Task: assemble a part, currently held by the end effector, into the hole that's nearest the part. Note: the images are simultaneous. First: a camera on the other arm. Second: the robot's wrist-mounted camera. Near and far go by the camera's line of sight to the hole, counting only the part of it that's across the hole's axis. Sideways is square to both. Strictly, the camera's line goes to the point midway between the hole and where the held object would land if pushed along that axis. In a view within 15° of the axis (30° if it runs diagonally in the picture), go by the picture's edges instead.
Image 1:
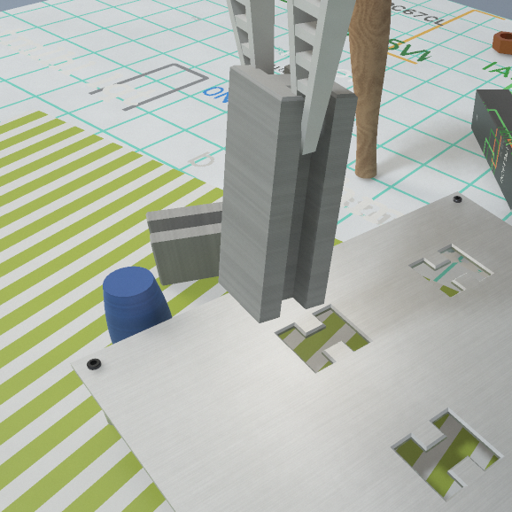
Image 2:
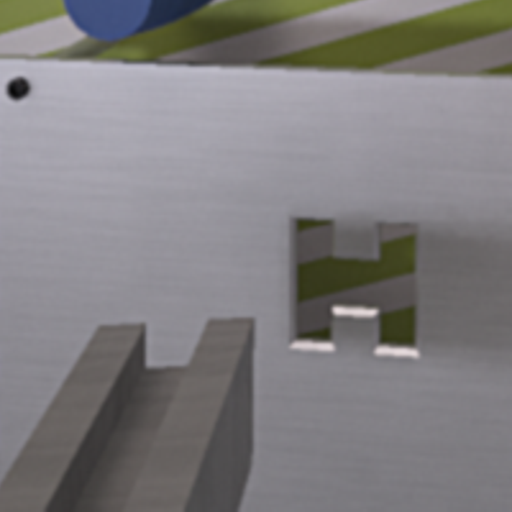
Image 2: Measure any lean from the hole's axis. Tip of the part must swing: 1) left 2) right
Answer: 2

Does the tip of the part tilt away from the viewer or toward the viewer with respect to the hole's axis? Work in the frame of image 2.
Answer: away

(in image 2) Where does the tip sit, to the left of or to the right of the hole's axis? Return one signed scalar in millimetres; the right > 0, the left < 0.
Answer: -16.2

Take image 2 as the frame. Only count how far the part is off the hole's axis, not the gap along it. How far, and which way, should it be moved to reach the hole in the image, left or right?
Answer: 16.2 mm right

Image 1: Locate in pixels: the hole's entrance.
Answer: (323, 336)

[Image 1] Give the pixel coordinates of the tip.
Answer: (271, 295)

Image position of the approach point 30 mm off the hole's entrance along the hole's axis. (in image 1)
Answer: (321, 270)

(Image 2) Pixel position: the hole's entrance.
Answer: (353, 286)

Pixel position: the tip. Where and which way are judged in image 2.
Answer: (178, 391)

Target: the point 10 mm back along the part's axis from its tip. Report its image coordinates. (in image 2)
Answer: (155, 443)

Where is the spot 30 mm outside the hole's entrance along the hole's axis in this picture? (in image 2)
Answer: (289, 411)

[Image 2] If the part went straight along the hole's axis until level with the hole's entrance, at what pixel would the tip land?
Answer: (258, 276)

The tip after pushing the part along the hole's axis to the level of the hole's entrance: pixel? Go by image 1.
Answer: (277, 359)

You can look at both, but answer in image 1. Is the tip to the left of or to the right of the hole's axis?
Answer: left

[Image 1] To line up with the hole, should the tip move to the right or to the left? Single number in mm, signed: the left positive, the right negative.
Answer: -16.0

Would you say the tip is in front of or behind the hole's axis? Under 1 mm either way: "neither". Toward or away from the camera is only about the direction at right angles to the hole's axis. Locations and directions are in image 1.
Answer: in front

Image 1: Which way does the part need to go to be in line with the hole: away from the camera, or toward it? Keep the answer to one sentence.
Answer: It needs to go away from the camera.
